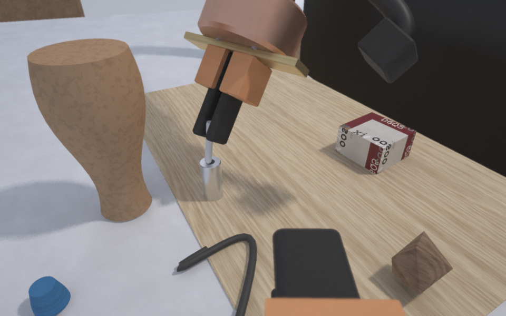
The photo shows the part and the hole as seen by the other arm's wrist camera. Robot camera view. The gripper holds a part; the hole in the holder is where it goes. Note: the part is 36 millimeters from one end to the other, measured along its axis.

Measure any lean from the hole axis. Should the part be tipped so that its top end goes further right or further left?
left
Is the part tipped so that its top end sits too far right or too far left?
right
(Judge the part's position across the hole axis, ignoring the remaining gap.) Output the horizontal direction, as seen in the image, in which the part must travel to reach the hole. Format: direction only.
right
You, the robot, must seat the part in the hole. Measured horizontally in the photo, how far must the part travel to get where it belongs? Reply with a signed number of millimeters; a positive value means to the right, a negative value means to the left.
+1.9 mm
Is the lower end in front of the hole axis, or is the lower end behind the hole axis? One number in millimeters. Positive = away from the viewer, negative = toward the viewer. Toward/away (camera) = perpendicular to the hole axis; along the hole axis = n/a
-1.8
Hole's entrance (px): (210, 161)
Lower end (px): (207, 163)
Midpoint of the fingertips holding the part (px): (208, 139)
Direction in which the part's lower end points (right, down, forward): [-0.12, 0.88, 0.46]
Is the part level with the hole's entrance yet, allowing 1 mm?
Yes
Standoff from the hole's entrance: 0.2 mm
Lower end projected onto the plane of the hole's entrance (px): (207, 163)
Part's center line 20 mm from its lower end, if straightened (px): (205, 141)
